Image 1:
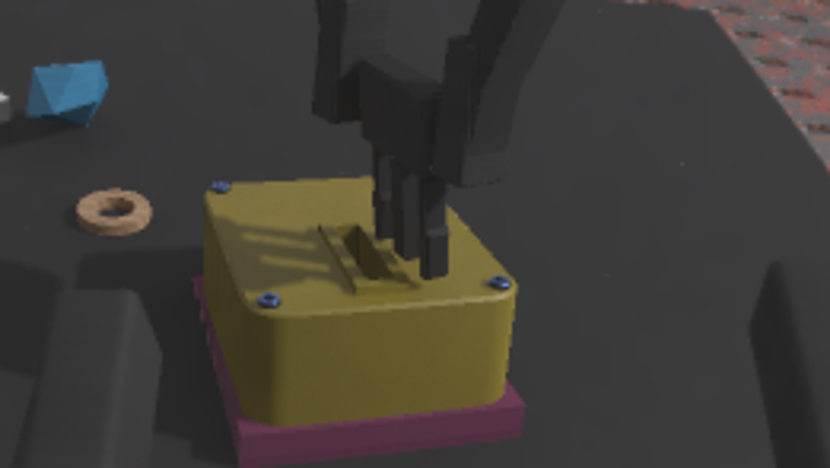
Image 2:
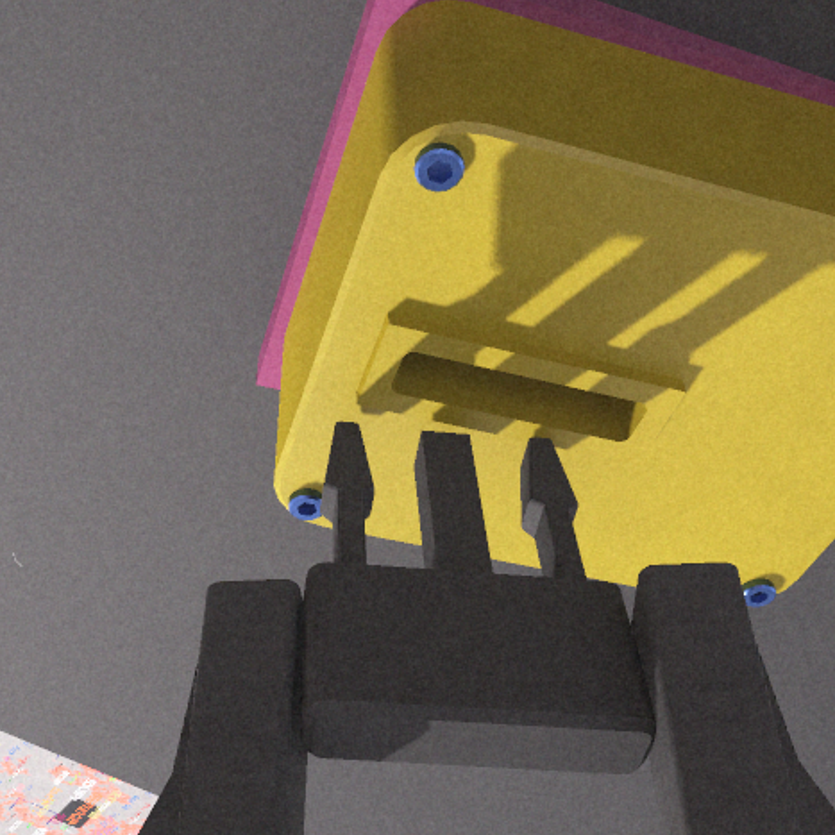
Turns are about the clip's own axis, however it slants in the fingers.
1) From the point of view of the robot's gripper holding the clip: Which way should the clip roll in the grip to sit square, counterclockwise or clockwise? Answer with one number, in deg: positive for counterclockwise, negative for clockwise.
12
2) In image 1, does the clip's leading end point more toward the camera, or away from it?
Away
